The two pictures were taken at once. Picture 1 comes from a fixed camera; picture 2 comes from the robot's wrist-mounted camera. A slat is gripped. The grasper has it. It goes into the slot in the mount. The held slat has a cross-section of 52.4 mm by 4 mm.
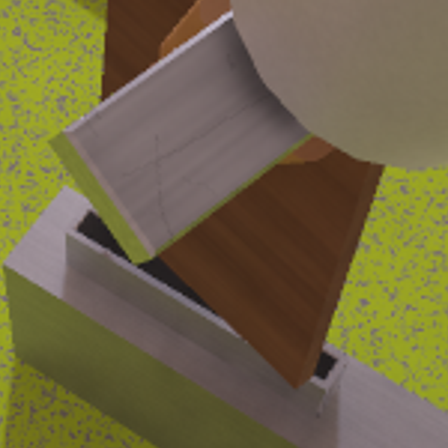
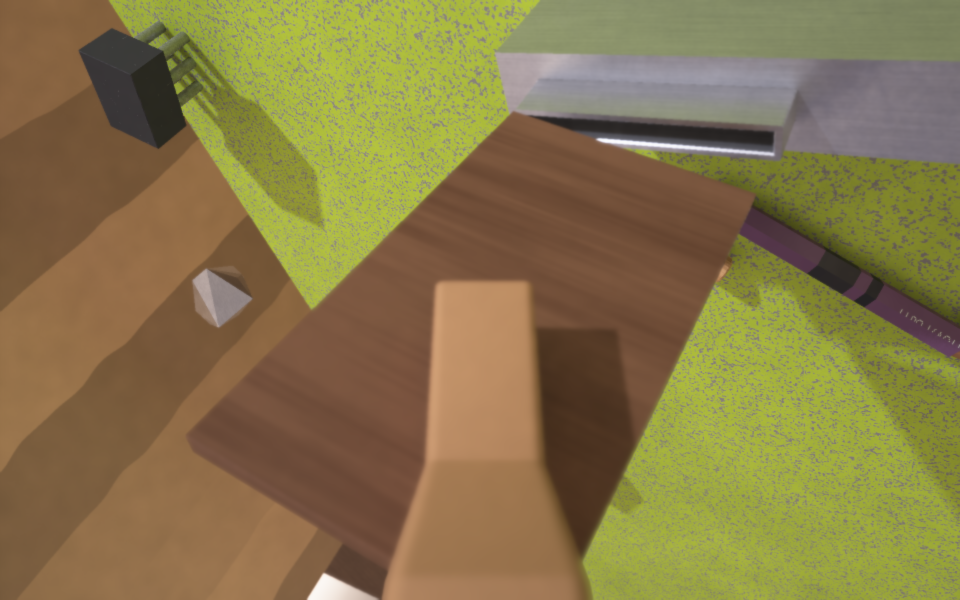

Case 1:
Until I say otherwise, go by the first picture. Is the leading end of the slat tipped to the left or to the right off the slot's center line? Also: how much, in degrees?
Left, 2°
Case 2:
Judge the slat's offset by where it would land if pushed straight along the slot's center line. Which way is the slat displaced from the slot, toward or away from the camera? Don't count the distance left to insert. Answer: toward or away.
toward
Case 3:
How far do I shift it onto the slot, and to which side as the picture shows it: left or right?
1.0 mm to the right
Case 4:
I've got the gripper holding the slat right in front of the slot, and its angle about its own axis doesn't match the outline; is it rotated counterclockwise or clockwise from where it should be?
It's rotated 15° clockwise from where it should be.
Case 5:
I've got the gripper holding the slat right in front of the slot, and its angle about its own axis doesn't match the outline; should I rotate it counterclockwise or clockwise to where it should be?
Rotate it 15° counterclockwise.
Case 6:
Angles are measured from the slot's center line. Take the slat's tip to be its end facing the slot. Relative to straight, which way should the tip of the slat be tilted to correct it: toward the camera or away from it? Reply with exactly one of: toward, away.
away
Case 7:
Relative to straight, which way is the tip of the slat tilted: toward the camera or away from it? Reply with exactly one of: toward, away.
toward
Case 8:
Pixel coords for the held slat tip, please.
(199, 282)
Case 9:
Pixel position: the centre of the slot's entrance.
(203, 292)
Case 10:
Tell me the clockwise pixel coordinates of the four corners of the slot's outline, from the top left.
(90, 210), (338, 359), (324, 379), (75, 229)
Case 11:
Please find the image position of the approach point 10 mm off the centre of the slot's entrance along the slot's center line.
(207, 267)
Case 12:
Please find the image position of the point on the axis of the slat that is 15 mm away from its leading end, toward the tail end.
(208, 234)
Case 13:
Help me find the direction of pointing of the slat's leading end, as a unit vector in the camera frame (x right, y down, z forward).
[-0.03, 0.52, 0.86]
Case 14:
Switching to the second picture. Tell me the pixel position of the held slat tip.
(626, 157)
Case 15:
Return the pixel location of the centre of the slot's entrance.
(637, 133)
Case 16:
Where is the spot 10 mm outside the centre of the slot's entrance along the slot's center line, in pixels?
(621, 162)
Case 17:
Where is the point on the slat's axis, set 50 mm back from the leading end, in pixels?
(512, 312)
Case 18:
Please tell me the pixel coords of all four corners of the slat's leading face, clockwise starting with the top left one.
(513, 110), (756, 193), (750, 209), (512, 126)
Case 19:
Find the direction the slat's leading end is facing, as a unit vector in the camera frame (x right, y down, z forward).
[0.49, -0.62, 0.61]
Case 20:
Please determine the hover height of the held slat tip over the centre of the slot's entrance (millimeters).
6.3 mm
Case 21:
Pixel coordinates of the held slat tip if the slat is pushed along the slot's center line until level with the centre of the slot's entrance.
(636, 139)
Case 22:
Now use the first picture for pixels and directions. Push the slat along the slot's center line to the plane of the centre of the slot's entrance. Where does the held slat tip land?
(197, 298)
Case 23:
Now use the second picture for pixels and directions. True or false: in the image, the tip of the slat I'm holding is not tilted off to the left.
True
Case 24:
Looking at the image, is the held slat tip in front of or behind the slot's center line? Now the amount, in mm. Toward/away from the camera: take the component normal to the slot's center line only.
Behind, 1.6 mm
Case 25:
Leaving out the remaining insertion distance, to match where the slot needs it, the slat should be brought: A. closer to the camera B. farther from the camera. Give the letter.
A
